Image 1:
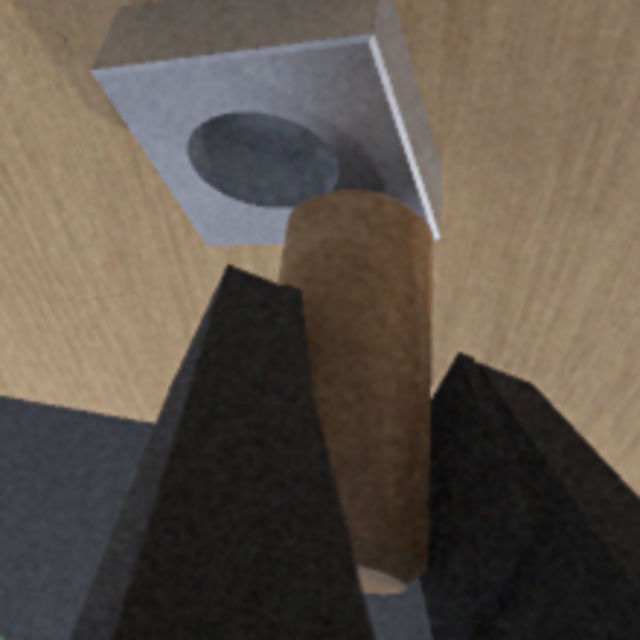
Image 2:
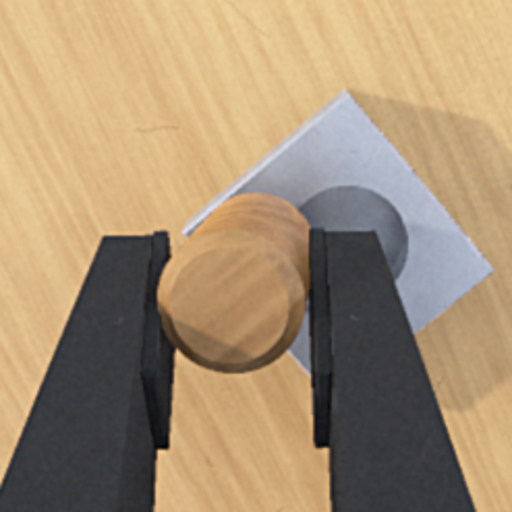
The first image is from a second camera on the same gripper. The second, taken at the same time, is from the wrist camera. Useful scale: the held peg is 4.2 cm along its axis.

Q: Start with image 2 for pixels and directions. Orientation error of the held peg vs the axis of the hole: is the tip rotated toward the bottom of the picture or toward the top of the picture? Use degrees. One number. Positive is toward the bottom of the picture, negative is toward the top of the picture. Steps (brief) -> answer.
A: Tip at (257, 248)
30 mm back along its center line: (238, 287)
If it were straight, that would be at (247, 293)
The difference has a component of 6.6 px toward the top of the picture
At about 6.98 px/mm, that's 6.6 / 6.98 = 0.9 mm
Its tail end leans asin(0.9 / 30) = 2° that way, so its tip points toward the bottom of the picture
Answer: +2
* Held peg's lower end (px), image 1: (360, 221)
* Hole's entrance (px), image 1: (261, 163)
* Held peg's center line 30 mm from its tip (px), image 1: (339, 455)
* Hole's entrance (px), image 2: (347, 246)
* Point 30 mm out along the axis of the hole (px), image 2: (354, 289)
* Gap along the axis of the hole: 3.1 mm
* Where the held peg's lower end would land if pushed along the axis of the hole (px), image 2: (258, 245)
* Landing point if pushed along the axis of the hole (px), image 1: (362, 202)

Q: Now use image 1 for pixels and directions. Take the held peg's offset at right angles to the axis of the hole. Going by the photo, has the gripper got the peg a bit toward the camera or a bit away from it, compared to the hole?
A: A bit away from the camera, 4.7 mm.

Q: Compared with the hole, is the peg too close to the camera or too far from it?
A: Too far
